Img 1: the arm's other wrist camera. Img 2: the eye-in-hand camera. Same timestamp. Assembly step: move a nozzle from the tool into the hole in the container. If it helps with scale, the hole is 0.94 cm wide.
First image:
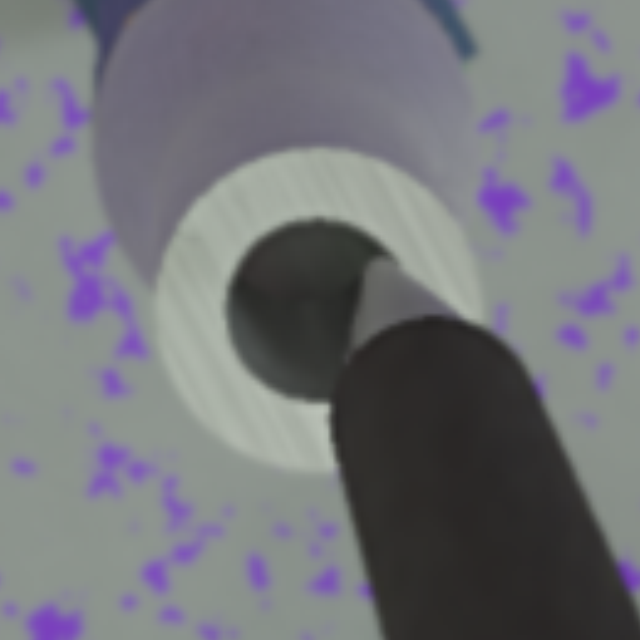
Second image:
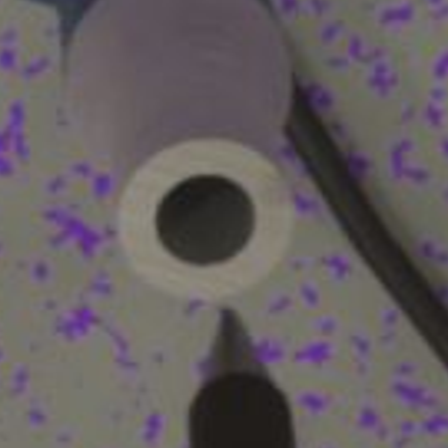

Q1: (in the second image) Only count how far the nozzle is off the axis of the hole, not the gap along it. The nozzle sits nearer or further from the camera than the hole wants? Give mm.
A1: Further, 5 mm.

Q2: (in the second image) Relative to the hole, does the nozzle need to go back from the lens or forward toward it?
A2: Forward toward the lens, 5 mm.

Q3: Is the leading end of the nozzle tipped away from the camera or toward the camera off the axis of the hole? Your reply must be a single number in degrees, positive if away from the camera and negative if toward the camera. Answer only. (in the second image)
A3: +1

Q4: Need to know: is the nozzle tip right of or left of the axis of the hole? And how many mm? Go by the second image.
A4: 0 mm
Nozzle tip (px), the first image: (382, 273)
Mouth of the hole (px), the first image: (318, 310)
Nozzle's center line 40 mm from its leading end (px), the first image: (507, 623)
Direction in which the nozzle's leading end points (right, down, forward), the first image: [0.00, -0.06, 1.00]
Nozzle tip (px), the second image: (229, 316)
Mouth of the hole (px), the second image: (205, 220)
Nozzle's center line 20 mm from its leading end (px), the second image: (239, 420)
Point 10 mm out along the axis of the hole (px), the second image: (214, 265)
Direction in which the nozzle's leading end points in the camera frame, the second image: [0.05, -0.45, 0.89]
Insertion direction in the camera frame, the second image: [0.00, -0.45, 0.89]
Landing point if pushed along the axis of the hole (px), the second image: (219, 269)
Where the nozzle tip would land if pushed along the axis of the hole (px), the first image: (366, 219)

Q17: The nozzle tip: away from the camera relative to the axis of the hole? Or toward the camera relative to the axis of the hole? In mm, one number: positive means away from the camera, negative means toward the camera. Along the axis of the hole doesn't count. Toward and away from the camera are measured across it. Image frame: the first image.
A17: -4

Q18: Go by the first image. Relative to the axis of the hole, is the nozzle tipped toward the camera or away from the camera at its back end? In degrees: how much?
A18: Away, 2°

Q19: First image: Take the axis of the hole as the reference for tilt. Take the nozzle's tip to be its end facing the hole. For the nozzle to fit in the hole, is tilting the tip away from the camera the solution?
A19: Yes
